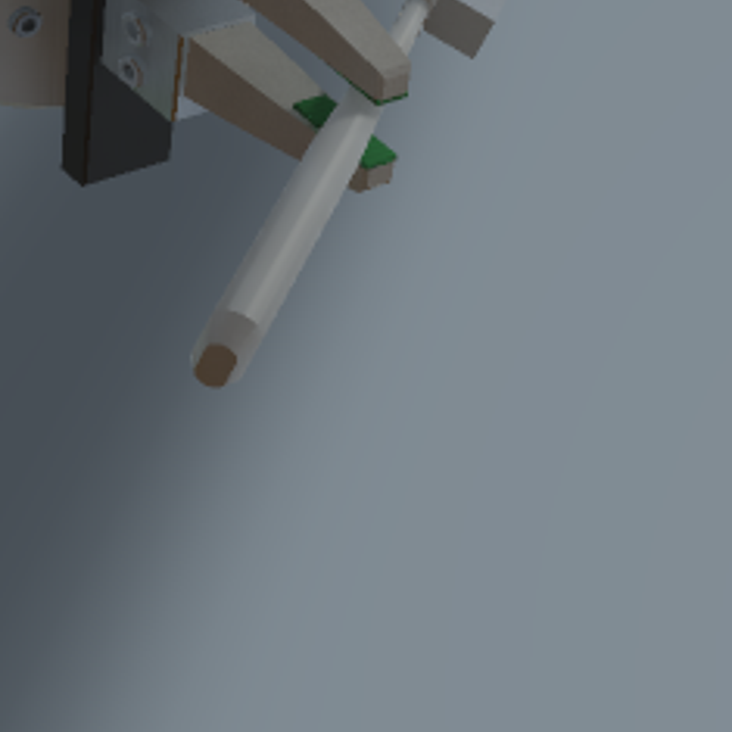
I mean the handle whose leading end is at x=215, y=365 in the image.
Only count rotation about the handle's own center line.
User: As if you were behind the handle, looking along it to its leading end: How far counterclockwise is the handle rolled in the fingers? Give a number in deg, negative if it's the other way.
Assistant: +14.0
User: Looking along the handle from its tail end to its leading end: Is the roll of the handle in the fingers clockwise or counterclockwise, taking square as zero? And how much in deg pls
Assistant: counterclockwise, 14.0°
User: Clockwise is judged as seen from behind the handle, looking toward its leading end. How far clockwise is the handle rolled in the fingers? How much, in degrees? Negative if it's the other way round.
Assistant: -14.0
